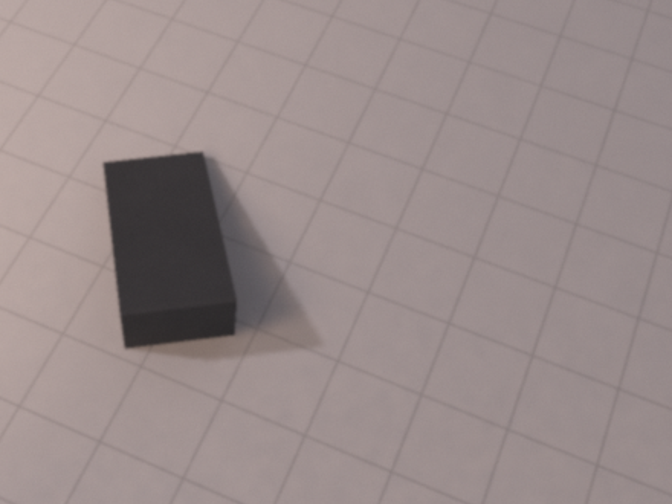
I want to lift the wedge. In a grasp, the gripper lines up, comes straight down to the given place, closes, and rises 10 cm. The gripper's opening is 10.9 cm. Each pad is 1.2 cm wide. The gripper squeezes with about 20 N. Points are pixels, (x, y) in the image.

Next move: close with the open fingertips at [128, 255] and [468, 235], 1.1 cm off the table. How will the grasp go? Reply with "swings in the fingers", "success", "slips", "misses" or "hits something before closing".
hits something before closing
